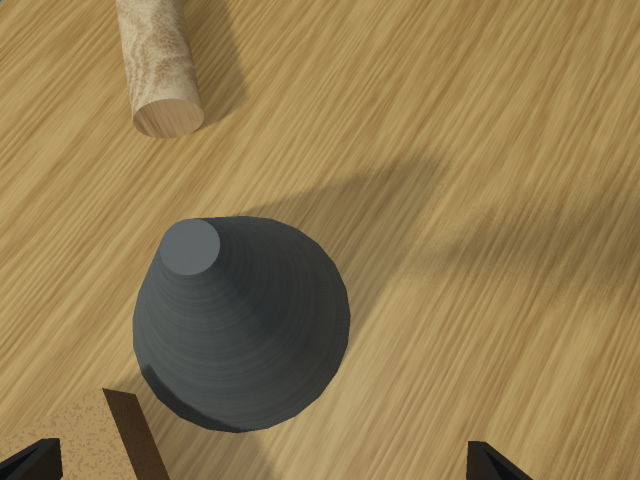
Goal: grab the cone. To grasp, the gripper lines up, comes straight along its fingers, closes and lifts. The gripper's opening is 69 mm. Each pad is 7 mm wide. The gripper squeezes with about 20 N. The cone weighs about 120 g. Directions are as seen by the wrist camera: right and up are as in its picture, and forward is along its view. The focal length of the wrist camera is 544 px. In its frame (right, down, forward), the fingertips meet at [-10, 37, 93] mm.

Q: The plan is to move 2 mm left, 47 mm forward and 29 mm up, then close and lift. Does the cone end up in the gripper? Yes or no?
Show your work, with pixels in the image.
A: Open fingertips: [141, 271] and [410, 273]
Their height above the table: 49 mm
Way in: clear.
The fingers overlap it by 26 mm from their tips.
Width at the pads: 35 mm
Once gripped, the pads press on it about 25° from head-on.
Weight: about 120 g
Center of mass: [231, 302]
The pads can hold that.
Answer: Yes
